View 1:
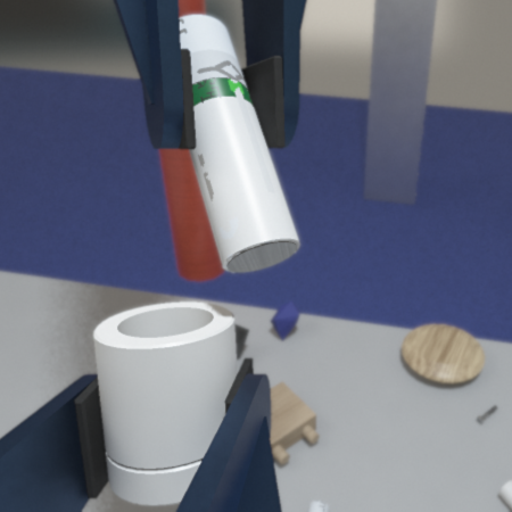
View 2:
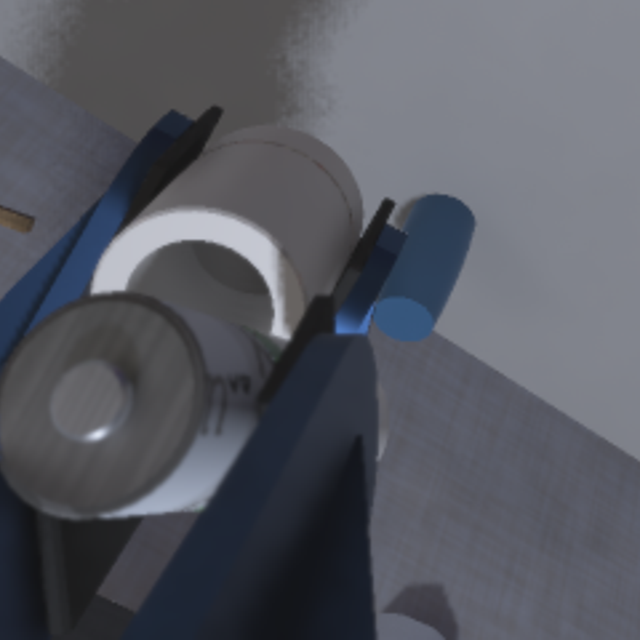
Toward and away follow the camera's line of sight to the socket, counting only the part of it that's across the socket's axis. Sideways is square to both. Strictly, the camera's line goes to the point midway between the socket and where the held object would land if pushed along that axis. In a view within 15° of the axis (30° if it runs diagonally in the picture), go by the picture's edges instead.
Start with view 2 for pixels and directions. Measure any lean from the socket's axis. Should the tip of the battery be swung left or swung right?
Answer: It should be swung left.
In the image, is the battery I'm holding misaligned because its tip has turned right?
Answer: Yes
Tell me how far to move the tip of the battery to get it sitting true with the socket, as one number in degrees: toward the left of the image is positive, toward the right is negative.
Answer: 19°
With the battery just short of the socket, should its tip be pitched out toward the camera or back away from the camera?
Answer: Out toward the camera
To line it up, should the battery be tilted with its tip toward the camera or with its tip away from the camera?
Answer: Tilt it 28° with its tip toward the camera.
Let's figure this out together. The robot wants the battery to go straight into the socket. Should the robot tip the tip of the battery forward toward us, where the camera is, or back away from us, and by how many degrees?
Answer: Forward toward us, 28 degrees.
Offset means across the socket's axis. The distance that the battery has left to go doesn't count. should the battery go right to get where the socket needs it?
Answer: no
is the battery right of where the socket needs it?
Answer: yes
